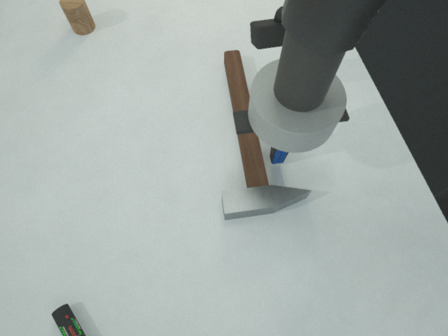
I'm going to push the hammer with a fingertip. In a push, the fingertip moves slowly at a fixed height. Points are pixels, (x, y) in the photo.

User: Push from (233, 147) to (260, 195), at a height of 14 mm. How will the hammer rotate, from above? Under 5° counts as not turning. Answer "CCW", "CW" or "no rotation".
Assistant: CW
